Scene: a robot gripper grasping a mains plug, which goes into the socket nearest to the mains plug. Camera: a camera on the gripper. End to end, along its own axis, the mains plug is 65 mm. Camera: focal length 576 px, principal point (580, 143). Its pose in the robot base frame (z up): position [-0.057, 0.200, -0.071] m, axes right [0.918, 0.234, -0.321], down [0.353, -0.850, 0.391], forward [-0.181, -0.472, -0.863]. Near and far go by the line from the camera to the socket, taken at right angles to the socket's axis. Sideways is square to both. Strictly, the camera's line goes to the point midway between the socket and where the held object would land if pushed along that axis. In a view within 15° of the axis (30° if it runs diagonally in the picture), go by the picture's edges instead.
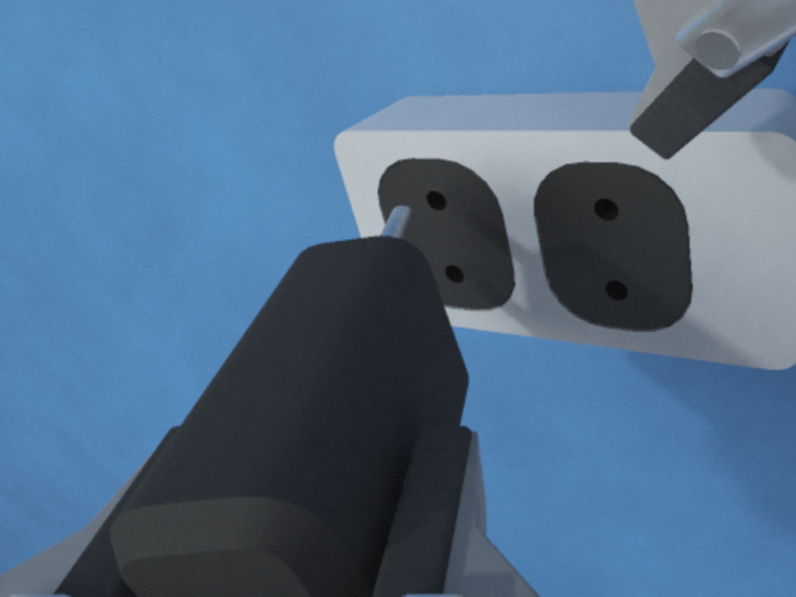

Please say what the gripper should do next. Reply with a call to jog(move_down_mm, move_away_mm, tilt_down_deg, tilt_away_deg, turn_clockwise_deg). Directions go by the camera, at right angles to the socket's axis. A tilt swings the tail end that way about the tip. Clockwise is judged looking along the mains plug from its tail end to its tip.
jog(2.2, 2.7, -16, 11, 1)
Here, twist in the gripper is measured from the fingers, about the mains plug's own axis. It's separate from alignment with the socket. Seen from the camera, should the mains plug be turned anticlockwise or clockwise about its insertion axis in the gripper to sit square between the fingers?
Clockwise
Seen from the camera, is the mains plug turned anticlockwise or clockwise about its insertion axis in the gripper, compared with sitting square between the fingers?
Anticlockwise
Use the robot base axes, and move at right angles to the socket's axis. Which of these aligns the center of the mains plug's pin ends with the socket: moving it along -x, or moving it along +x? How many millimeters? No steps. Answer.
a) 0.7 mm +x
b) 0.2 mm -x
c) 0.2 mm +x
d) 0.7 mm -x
a
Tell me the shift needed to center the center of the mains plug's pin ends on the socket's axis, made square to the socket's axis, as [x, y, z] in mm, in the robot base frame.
[0.7, -3.4, 0.0]
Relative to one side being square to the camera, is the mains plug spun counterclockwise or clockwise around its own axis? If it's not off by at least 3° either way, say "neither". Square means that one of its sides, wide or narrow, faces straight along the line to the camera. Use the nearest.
Counterclockwise
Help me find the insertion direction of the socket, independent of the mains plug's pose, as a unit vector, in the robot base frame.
[0.00, 0.00, -1.00]
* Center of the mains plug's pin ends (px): (417, 251)
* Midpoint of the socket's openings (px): (445, 238)
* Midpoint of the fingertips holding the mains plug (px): (334, 468)
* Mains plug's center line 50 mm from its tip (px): (319, 496)
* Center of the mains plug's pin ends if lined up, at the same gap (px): (419, 265)
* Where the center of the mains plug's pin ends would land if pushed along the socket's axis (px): (444, 225)
